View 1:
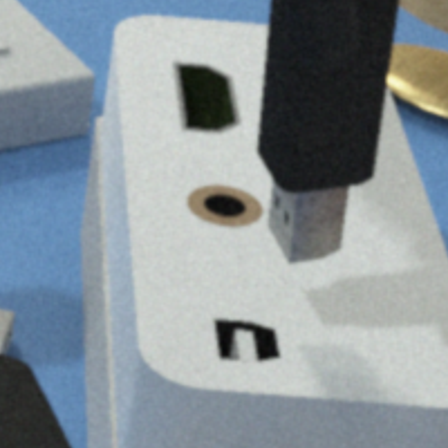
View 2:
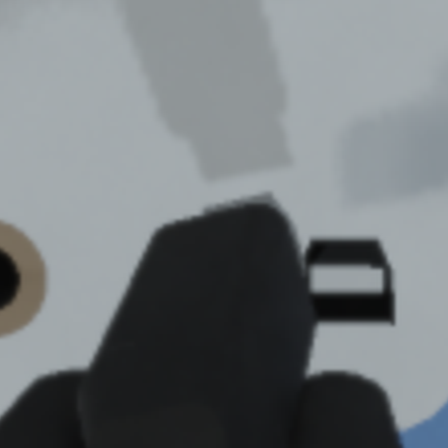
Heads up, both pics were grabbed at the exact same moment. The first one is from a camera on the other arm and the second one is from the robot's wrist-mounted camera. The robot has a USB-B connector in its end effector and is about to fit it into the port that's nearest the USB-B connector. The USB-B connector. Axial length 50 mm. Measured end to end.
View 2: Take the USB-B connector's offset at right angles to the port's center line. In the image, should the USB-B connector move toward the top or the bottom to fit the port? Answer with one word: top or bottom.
bottom
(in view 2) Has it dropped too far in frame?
No
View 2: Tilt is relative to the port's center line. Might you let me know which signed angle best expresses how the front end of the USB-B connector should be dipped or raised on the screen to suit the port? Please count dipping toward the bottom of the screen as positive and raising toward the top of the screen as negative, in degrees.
+5.8°
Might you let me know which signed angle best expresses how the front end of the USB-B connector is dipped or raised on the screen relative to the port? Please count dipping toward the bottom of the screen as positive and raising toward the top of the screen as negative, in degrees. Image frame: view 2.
-5.8°
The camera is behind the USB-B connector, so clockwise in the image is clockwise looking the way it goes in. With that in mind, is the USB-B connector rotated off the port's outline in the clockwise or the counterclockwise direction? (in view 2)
It's rotated off in the counterclockwise direction.
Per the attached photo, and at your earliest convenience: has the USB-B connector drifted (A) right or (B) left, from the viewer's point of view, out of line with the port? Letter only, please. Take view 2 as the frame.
B
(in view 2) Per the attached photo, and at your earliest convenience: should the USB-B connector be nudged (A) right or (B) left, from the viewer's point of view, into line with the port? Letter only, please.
A
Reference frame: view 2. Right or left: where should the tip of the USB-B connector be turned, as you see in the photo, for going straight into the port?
right
